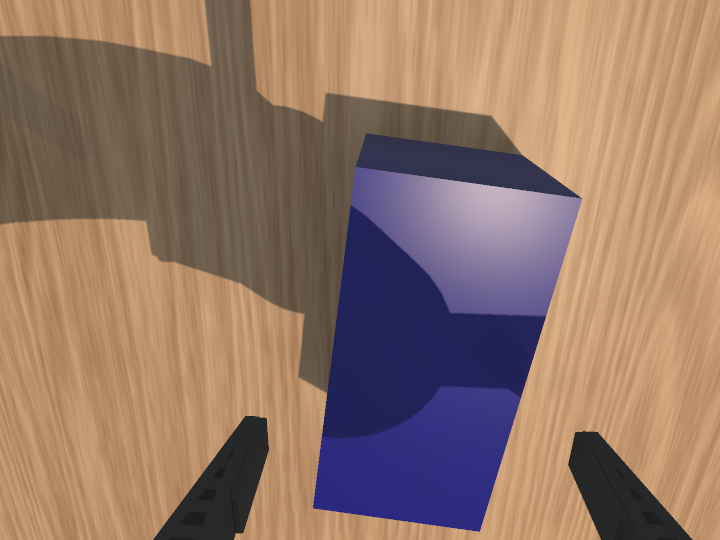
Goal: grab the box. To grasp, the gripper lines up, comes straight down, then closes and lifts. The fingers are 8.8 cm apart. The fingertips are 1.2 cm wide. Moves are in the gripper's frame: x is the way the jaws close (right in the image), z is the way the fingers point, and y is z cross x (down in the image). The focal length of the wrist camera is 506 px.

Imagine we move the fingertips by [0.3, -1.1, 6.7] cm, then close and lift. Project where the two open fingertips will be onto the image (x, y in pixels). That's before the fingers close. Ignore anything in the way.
[311, 300] and [529, 307]

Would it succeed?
Yes.
